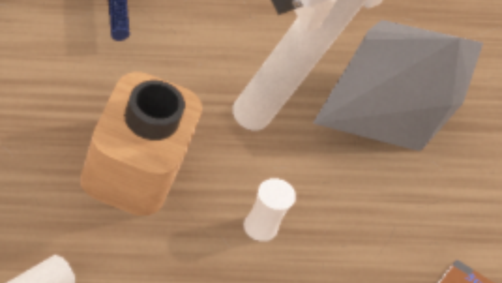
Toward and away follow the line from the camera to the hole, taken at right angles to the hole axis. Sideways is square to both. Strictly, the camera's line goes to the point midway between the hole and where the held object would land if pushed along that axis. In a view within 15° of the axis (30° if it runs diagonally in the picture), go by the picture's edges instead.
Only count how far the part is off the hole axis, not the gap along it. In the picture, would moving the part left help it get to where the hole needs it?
Yes
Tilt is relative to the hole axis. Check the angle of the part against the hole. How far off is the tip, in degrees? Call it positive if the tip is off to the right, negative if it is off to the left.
-9°
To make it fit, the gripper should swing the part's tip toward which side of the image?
Right
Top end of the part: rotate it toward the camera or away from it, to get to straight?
Away
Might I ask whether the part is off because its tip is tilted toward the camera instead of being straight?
No
